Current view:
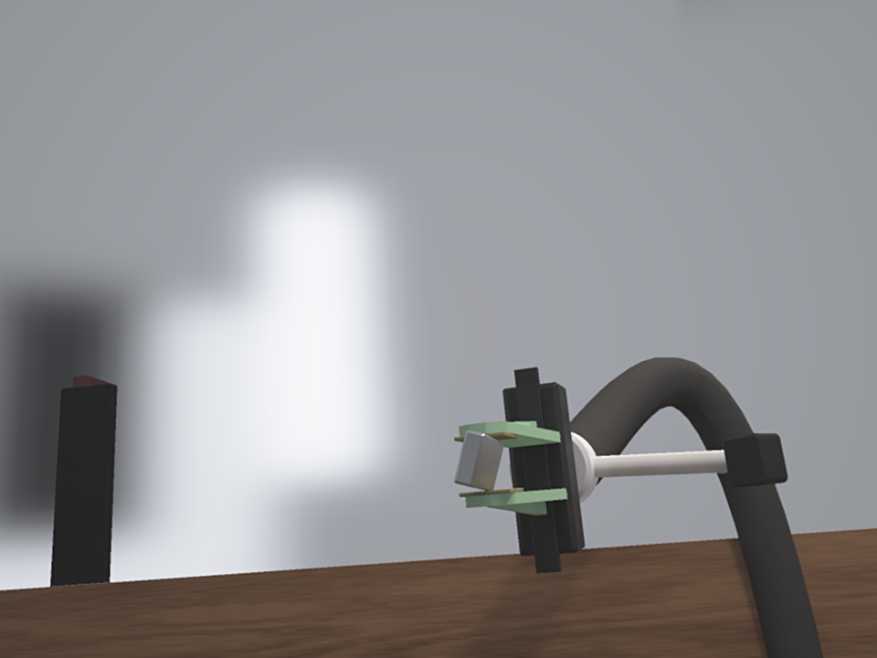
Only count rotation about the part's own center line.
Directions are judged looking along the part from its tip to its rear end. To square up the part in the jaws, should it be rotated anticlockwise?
Yes
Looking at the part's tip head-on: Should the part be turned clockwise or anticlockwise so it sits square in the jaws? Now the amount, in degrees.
Anticlockwise, 19 deg
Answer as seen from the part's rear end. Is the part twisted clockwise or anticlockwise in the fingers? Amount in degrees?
Anticlockwise, 19 deg
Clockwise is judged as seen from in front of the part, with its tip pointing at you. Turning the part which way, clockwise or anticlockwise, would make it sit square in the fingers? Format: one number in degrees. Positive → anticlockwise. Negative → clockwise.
+19
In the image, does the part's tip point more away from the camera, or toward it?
Toward
